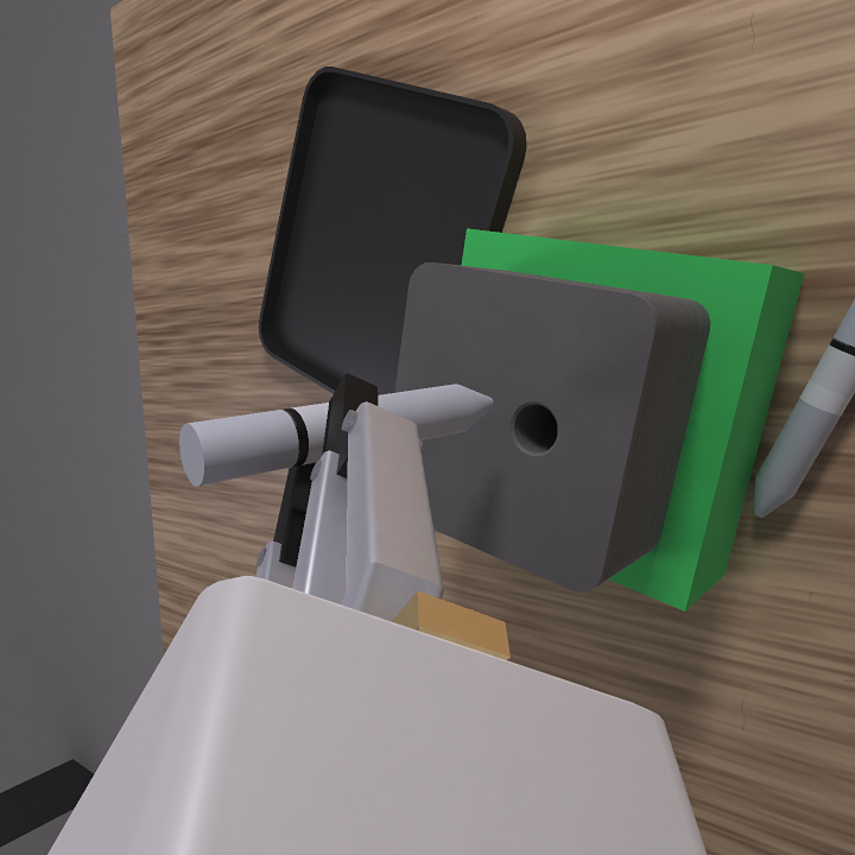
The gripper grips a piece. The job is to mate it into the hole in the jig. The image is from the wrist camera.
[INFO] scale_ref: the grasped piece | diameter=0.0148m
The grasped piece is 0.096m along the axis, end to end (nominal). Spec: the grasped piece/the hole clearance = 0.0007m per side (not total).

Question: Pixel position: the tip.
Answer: (489, 402)

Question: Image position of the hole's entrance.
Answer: (534, 429)

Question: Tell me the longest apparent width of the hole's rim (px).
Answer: 50

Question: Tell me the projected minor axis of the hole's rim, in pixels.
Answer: 43

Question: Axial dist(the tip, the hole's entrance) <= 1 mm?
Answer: no

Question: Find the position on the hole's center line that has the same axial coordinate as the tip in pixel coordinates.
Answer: (510, 434)

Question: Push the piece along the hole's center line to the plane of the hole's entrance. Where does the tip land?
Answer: (513, 399)

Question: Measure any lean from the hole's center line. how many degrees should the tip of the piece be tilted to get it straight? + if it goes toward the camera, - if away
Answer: -13°

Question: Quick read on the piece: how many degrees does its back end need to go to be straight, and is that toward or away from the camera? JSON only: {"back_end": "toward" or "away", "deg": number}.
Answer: {"back_end": "toward", "deg": 13}

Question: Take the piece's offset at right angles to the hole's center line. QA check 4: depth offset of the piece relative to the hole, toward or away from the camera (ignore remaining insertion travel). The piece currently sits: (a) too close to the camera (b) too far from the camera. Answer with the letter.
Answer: b

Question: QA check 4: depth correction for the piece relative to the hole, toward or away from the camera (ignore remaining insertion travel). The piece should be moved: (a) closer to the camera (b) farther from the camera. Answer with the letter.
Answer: a
